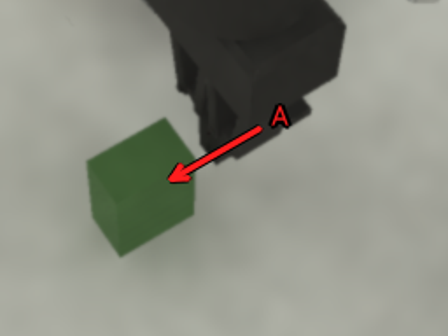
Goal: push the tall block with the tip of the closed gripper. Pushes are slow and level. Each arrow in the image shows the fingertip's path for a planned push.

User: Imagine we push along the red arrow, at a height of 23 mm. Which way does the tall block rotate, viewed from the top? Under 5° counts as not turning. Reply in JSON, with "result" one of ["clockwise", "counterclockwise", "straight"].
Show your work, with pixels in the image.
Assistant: The push goes from (259, 129) to (172, 179).
In the image, it goes mostly left.
The center of mass is at (142, 188). Projected to the push's height, it's at (142, 196).
The push's line passes through the center of mass.
Pushing left, through the center of mass, slides it with almost no turn.
Answer: {"result": "straight"}
